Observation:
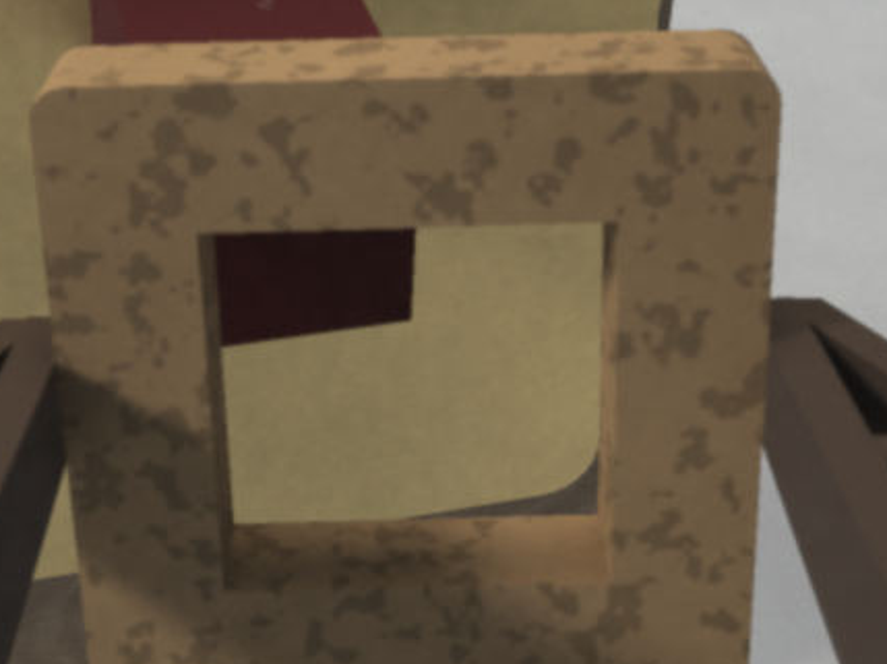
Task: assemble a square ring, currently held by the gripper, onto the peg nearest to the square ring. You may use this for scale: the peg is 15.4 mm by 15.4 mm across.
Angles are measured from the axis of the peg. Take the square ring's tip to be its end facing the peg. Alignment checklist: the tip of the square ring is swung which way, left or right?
right
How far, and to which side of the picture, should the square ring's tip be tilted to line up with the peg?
10° to the left
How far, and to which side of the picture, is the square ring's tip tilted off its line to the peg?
10° to the right
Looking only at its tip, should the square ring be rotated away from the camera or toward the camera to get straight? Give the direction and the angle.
Toward the camera, 18°
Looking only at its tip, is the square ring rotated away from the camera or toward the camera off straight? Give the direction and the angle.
Away from the camera, 18°
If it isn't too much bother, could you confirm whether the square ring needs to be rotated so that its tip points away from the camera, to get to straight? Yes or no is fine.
No
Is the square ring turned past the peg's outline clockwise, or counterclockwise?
counterclockwise
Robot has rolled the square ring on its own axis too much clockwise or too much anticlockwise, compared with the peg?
anticlockwise
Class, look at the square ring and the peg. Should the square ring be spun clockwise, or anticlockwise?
clockwise
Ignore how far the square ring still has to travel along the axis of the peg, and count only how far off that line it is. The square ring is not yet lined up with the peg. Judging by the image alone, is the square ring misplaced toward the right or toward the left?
Toward the right
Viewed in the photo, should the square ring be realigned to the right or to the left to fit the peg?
Left
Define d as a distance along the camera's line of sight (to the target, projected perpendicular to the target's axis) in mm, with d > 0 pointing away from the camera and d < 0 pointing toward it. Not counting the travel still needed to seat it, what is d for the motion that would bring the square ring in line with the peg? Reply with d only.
-3.9
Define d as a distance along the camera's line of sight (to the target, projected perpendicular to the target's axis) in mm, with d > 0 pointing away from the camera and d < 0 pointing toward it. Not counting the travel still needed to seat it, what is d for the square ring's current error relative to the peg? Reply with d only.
3.9
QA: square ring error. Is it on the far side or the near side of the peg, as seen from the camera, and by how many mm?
Far side, 3.9 mm
